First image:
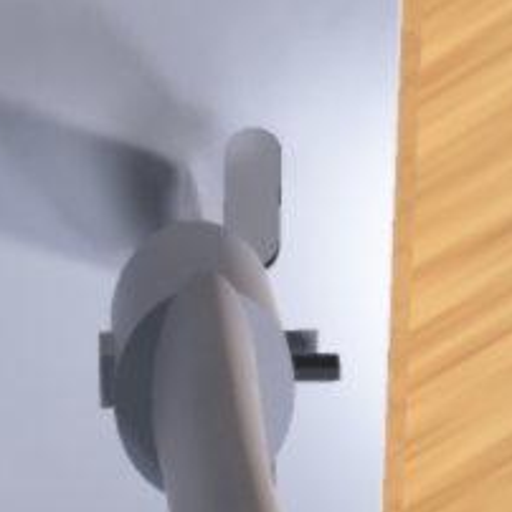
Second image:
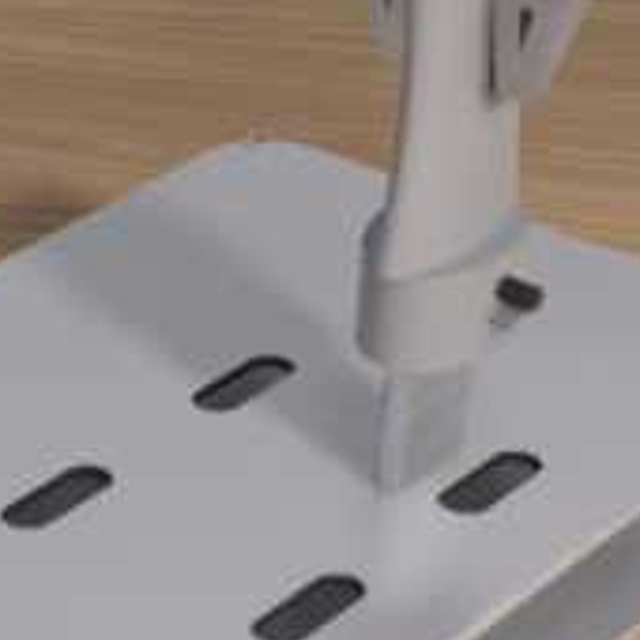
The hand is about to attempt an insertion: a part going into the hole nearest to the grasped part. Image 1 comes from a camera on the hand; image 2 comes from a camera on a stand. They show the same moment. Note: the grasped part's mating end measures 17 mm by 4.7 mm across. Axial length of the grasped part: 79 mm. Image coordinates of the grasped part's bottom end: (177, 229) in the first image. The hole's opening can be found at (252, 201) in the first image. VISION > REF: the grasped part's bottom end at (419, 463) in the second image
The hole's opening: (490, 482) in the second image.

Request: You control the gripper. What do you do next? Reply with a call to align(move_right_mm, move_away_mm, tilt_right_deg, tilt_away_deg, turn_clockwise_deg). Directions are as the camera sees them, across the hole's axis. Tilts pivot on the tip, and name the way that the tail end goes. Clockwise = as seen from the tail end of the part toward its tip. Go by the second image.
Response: align(9.6, -1.7, 0, 5, 0)

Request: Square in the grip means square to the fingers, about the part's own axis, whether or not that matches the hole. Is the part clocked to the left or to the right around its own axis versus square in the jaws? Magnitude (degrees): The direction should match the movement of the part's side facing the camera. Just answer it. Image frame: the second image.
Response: 0°
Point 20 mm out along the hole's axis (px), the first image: (267, 270)
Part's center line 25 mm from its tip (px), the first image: (195, 338)
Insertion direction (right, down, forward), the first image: [0.00, -0.20, 0.98]
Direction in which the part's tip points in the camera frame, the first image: [-0.05, -0.27, 0.96]
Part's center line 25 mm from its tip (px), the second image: (437, 302)
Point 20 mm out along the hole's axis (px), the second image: (508, 347)
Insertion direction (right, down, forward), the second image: [0.02, 0.78, 0.62]
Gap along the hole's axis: 0.8 mm
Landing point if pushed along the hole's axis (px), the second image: (418, 468)
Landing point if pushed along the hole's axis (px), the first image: (177, 227)

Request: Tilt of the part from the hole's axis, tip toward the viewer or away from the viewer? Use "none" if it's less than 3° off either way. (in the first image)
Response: Toward

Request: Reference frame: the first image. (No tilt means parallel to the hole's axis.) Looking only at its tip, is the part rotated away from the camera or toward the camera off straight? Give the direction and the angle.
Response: Toward the camera, 4°

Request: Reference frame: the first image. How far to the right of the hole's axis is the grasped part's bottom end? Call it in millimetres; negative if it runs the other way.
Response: -9.6

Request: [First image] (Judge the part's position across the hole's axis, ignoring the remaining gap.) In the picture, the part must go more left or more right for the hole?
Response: More right
